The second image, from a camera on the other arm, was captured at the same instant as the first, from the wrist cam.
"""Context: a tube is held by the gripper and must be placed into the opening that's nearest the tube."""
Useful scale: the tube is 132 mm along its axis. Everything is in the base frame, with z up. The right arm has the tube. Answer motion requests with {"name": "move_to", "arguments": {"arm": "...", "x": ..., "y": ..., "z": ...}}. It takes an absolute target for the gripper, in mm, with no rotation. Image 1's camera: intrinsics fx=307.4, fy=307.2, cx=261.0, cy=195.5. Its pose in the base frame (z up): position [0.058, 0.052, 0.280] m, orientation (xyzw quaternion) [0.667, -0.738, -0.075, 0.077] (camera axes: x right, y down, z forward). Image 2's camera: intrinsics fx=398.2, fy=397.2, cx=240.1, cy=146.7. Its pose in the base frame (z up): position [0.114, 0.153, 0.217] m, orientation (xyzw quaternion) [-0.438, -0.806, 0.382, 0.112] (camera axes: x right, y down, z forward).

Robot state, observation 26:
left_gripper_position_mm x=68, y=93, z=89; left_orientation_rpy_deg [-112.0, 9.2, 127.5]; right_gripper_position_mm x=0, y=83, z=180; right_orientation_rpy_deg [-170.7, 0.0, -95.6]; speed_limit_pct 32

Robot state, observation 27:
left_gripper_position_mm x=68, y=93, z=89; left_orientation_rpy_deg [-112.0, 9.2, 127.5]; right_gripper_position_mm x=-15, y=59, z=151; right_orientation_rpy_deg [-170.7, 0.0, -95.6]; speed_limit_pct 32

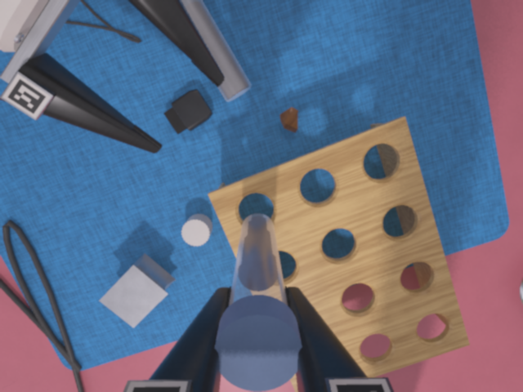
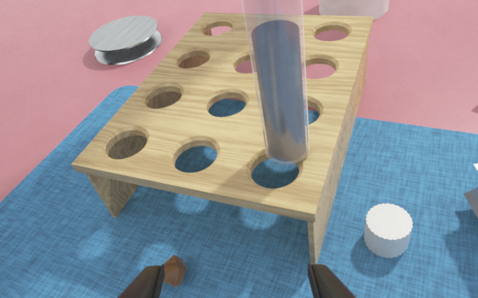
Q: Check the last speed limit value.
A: 32%
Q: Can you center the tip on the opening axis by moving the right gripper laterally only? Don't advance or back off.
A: {"name": "move_to", "arguments": {"arm": "right", "x": -1, "y": 59, "z": 151}}
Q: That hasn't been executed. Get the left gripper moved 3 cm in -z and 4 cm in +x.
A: {"name": "move_to", "arguments": {"arm": "left", "x": 108, "y": 93, "z": 59}}
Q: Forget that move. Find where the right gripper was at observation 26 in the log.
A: x=0, y=83, z=180
